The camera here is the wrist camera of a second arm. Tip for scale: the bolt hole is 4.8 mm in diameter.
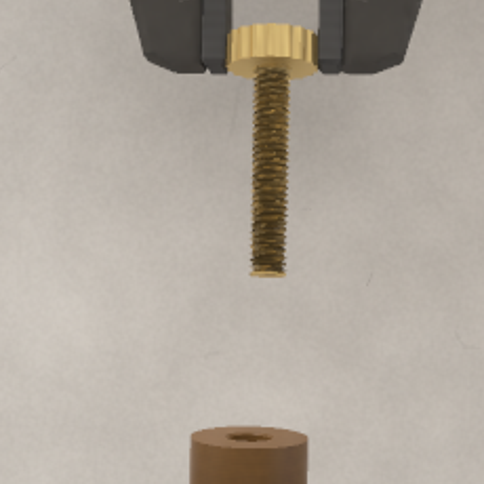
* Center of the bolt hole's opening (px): x=249, y=436
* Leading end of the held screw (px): x=267, y=276
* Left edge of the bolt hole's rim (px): x=227, y=436
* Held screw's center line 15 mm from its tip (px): x=270, y=131
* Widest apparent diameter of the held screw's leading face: 37 px
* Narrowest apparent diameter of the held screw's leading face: 3 px
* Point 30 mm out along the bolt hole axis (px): x=254, y=158
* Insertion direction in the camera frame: [-0.02, 0.99, 0.11]
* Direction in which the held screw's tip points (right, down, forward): [-0.02, 1.00, -0.01]
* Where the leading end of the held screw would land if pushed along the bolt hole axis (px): x=264, y=444
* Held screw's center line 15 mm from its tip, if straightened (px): x=270, y=129
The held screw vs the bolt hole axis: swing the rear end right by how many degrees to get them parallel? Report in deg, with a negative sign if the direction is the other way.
-0.1
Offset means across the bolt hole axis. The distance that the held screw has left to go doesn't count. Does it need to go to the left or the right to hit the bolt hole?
left
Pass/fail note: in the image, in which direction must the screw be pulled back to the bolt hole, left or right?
Left
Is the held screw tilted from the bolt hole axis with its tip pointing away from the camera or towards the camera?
Towards
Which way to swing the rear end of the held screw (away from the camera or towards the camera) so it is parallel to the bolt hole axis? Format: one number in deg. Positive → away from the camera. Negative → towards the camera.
-6.3
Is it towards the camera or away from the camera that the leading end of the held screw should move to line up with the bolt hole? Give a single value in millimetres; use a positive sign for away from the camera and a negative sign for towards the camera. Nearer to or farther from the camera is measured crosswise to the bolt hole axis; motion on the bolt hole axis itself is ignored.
4.0
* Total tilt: 6.3°
